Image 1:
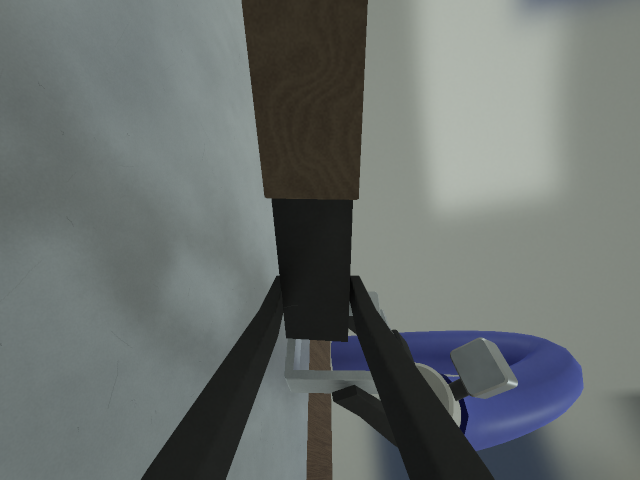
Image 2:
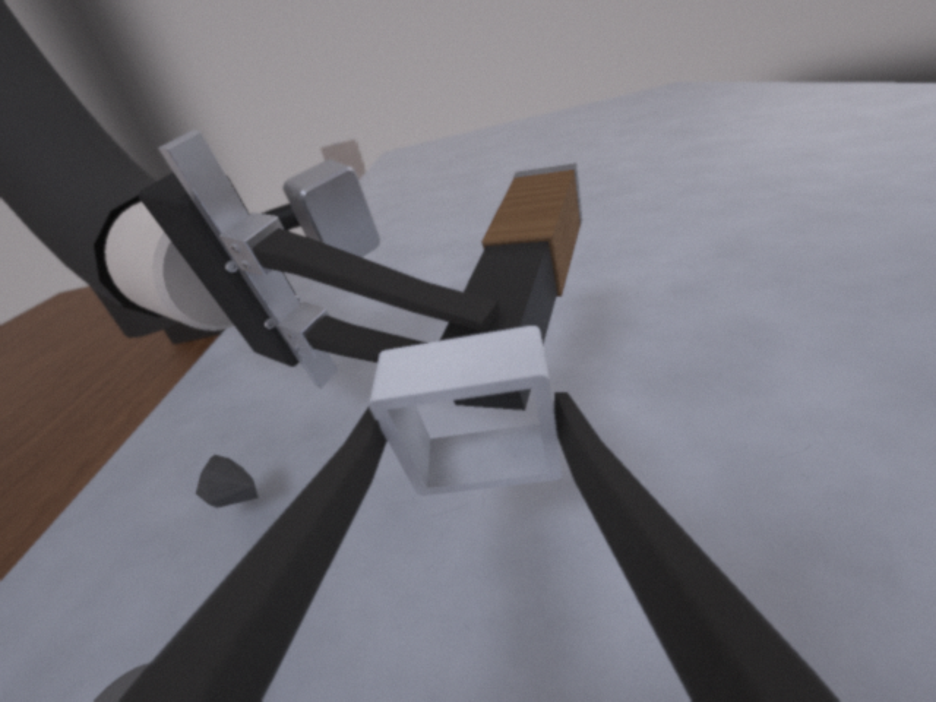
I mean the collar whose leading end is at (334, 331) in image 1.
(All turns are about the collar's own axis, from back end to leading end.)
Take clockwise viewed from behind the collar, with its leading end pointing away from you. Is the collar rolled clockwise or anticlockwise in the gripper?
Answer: Anticlockwise
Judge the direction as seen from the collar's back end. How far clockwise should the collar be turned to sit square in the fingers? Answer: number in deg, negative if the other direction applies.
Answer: 12
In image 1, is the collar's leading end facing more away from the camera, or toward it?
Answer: Toward
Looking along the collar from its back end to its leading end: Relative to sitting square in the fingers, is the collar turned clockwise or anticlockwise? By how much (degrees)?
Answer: Anticlockwise, 12°
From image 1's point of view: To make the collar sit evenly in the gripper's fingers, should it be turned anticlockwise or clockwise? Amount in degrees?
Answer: Anticlockwise, 12°
